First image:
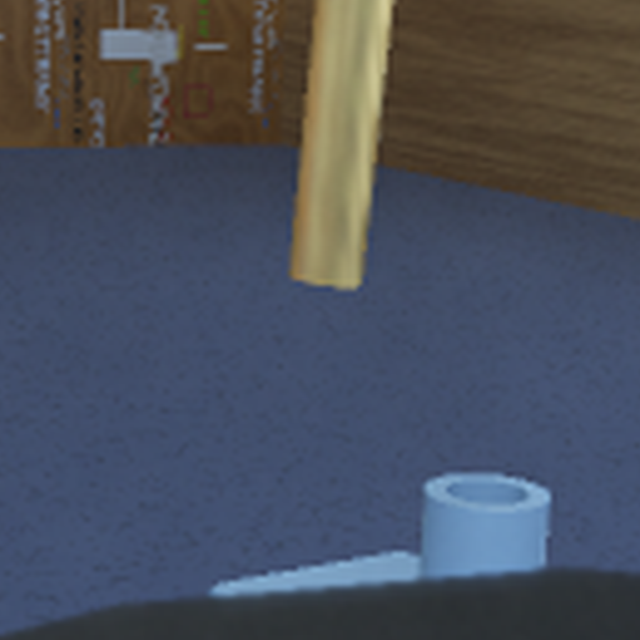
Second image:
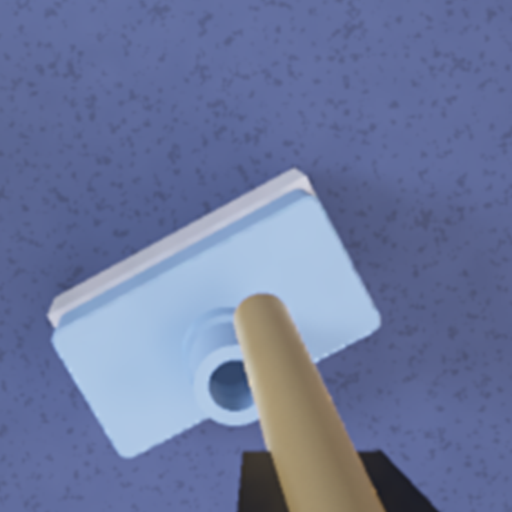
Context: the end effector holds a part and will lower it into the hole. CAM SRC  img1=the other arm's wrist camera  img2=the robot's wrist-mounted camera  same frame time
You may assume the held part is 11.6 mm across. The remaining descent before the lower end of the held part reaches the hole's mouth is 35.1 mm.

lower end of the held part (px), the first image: (325, 279)
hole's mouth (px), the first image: (488, 492)
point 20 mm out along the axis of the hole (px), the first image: (497, 379)
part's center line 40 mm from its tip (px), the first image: (352, 26)
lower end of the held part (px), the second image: (261, 319)
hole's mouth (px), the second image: (235, 385)
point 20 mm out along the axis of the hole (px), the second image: (244, 419)
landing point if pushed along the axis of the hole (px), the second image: (242, 275)
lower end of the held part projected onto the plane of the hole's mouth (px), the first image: (315, 485)
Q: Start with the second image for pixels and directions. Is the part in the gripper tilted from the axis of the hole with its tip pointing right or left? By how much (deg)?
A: right, 1 degree
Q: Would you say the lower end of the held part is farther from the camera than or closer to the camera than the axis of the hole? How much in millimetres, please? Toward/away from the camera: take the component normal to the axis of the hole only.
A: closer, 26.9 mm
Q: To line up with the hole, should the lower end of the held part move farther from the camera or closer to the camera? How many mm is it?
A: farther, 26.9 mm
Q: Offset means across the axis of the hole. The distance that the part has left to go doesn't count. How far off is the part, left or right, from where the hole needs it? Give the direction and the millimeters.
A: 10.4 mm right
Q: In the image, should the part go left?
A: Yes
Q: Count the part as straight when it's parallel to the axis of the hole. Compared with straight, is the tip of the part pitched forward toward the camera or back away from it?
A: The tip is pitched forward toward the camera.
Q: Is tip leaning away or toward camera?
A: toward
